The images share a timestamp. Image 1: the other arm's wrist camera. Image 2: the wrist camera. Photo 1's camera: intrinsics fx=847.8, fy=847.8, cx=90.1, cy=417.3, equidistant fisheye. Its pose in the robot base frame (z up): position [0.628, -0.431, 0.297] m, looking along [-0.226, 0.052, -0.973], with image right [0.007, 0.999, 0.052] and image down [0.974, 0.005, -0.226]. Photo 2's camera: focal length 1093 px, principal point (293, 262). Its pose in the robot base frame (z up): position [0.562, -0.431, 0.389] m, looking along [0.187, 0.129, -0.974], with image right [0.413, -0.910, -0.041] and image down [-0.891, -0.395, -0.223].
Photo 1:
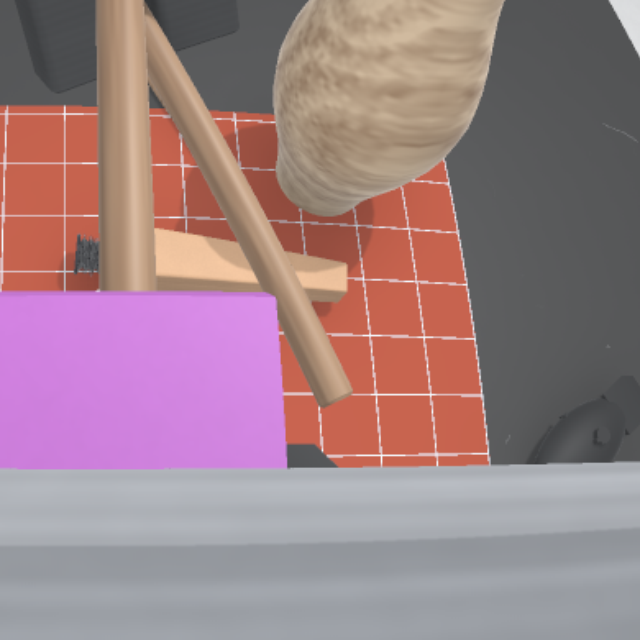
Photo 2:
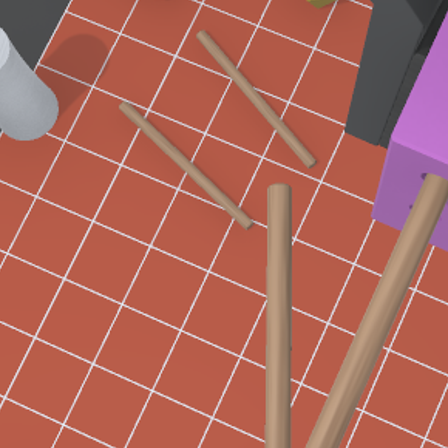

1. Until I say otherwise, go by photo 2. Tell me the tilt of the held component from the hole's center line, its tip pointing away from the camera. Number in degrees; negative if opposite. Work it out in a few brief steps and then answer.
If it were straight, the held component would be seen about 76° from end-on
It's seen about 69° from end-on
Its back end leans 76 - 69 = 7° towards the camera, so its tip points away from the camera
Final answer: +7
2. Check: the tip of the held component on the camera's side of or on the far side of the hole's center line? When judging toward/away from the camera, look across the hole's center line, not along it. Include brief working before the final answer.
Photo 2: tip at (279, 186), hole at (425, 213)
Photo 1: tip at (337, 401), hole at (118, 400)
Let g be the gap along the axis, d the offset away from photo 2's camera, and s the offset to the right in photo 2
s ≈ -23.2 mm
In photo 2 it looks 5.6 mm out along the axis: 0.96 g + 0.27 d + 0.02 s = 5.6
In photo 1 it looks -0.4 mm out along the axis: 0.97 g - 0.25 d - 0.01 s = -0.4
Solving: g = 2.7 mm, d = 12.9 mm
Final answer: Far side
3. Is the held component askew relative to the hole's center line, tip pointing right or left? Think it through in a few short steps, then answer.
Tip at (279, 186)
30 mm back along its center line: (278, 362)
If it were straight, that would be at (203, 348)
The difference has a component of 74.7 px right
At about 6.2 px/mm, that's 74.7 / 6.2 = 12.0 mm
Its back end leans asin(12.0 / 30) = 24° that way, so its tip points left
Final answer: Left
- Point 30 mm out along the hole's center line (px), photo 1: (112, 117)
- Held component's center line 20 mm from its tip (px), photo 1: (255, 236)
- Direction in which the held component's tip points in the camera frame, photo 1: [0.42, 0.90, -0.11]
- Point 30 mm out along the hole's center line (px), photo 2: (347, 388)
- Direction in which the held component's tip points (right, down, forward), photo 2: [0.00, -0.95, 0.30]
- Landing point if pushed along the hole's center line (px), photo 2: (286, 172)
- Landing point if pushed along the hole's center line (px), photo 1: (339, 426)
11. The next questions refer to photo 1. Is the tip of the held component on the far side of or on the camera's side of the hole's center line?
Far side
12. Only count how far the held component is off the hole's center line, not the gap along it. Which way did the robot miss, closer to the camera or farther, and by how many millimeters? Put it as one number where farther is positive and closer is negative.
+15.5 mm
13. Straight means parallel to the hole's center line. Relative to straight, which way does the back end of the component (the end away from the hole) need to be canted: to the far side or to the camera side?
Far side
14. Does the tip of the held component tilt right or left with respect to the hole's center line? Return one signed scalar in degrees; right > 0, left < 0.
+22
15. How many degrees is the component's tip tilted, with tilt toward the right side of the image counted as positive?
22°
